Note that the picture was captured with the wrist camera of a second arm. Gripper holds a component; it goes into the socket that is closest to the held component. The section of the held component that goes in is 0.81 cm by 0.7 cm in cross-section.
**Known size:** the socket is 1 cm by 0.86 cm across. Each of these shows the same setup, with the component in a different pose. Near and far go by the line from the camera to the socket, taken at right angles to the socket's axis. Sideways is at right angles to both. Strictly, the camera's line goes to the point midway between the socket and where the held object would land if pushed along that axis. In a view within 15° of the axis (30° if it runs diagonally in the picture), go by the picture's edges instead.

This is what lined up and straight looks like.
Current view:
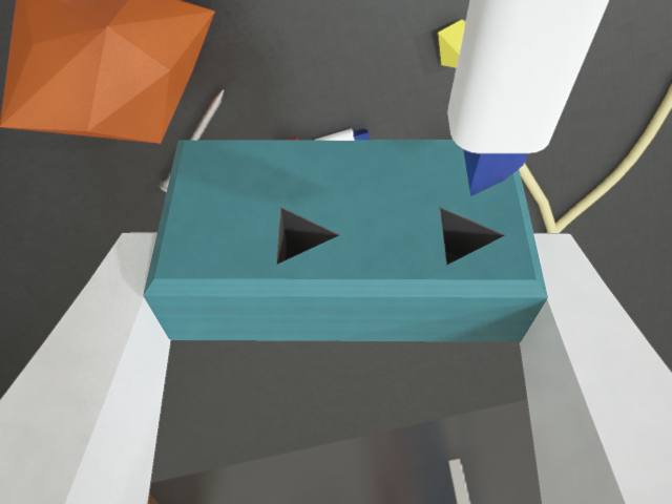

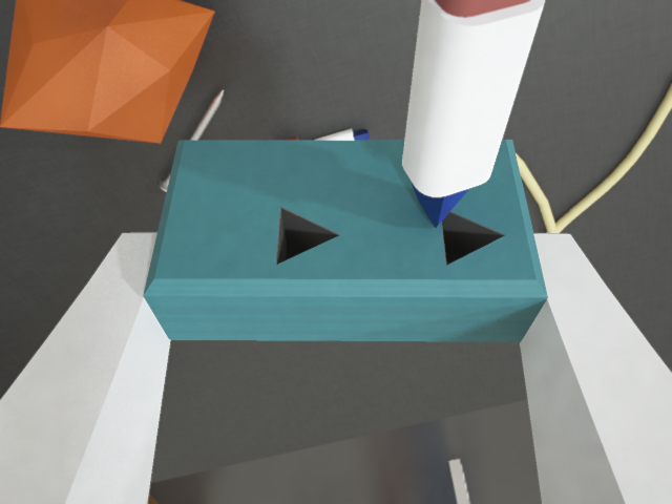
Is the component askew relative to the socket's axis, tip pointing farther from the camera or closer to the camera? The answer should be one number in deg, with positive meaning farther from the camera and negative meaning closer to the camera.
-1
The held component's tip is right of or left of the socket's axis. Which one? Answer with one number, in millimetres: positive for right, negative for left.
-4.6
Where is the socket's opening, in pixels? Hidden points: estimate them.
(463, 235)
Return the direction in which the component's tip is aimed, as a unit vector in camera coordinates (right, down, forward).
[0.02, 0.57, 0.82]
